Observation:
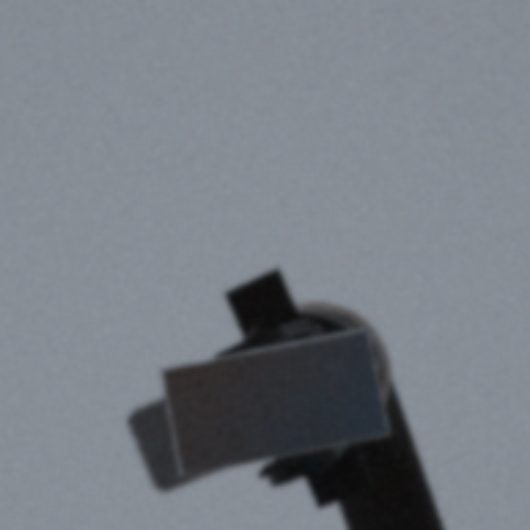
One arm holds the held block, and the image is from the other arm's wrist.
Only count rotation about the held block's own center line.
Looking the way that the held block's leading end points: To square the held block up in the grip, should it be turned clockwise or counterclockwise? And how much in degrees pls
Clockwise, 12.4°
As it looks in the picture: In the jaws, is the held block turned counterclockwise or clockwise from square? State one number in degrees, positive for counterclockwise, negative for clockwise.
-12.4
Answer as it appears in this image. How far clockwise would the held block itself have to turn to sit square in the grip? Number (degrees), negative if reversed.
-12.4
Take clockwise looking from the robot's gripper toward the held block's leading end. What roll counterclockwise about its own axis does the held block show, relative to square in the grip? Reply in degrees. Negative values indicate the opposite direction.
+12.4
